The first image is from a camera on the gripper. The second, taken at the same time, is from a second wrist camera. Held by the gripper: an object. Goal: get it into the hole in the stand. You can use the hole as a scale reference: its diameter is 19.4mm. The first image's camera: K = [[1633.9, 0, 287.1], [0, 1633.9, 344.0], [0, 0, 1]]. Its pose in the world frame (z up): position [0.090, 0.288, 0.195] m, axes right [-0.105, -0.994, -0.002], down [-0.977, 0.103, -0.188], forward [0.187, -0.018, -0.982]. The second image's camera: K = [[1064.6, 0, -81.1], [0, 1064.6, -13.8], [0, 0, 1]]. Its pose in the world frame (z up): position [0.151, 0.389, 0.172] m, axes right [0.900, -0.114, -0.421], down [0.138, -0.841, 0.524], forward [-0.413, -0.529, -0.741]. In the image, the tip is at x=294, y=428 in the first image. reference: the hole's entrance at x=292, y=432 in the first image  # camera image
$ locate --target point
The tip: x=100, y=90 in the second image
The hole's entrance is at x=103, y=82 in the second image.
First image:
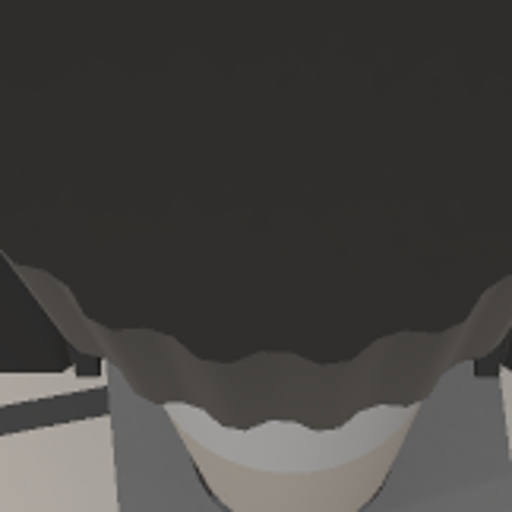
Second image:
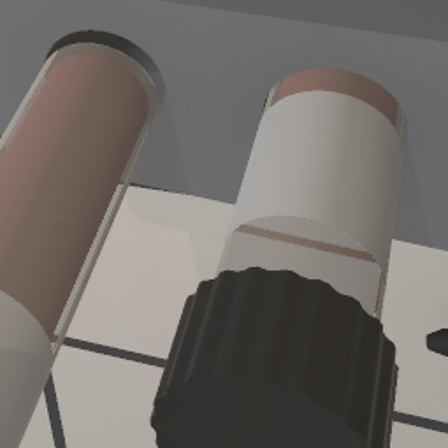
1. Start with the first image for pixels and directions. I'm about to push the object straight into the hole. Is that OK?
Yes. It's lined up and straight, so slide it straight in.
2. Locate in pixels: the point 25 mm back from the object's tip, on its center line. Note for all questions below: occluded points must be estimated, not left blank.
x=293, y=384
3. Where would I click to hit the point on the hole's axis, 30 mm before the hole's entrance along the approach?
x=293, y=378
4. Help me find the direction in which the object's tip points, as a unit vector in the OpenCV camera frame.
[0.01, 0.19, 0.98]
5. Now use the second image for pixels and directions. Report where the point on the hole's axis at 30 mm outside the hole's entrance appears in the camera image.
x=38, y=214
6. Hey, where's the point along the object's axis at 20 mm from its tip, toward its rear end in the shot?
x=58, y=174
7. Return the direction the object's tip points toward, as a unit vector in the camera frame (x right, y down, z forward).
[0.42, -0.52, 0.74]
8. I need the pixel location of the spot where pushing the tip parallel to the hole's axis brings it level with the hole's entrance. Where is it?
x=104, y=83
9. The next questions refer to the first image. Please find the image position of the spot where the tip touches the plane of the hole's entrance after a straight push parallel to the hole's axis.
x=294, y=431
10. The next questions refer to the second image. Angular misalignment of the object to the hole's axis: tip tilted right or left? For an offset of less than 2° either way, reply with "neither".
neither
